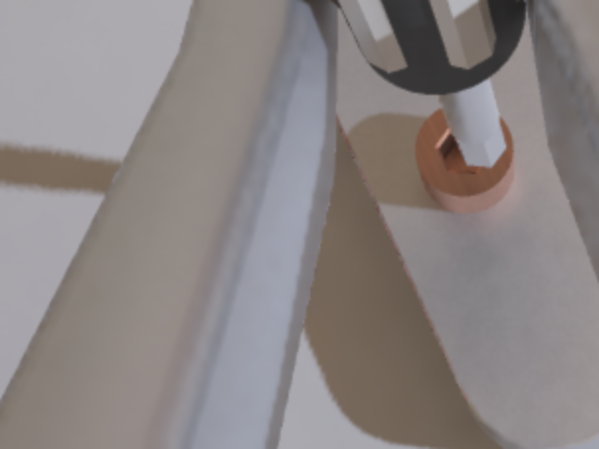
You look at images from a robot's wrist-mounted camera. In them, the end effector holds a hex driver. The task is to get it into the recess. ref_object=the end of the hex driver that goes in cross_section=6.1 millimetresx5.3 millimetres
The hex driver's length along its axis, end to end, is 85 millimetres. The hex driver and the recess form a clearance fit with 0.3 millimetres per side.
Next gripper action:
Tilt the hex driver's rear end 3° right, pivoting on its tip. Twist it 3° counterclockwise, as seen from its rear end. Shift the hex driver 2.3 mm left and 4.5 mm farther from the camera. Then push it straight in.

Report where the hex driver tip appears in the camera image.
(482, 146)

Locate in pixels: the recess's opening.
(464, 148)

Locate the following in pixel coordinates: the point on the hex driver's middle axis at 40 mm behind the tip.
(440, 19)

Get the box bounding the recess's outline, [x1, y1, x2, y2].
[439, 126, 488, 170]

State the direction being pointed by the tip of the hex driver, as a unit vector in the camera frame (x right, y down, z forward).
[0.15, 0.43, 0.89]

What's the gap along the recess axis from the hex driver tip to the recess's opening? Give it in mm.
13.4 mm

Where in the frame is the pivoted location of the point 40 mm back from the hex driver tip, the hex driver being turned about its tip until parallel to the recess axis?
(462, 21)
